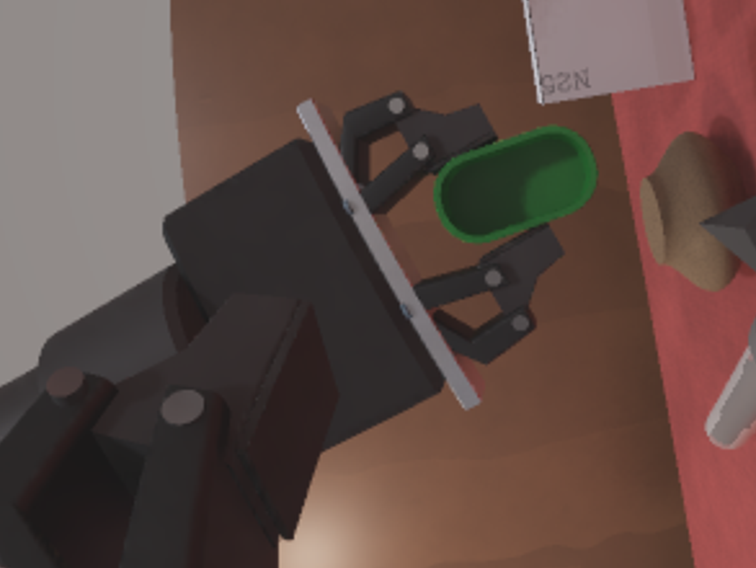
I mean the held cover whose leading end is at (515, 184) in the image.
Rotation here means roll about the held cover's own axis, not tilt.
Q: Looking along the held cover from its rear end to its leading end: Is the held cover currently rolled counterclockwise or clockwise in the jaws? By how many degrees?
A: 11° counterclockwise
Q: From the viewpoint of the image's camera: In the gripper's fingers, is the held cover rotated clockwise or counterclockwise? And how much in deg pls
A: 11° clockwise
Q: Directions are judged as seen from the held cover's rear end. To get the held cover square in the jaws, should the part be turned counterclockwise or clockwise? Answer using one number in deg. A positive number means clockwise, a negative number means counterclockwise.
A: 11
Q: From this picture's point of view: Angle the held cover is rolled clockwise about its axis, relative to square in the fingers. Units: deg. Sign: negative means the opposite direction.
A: 11
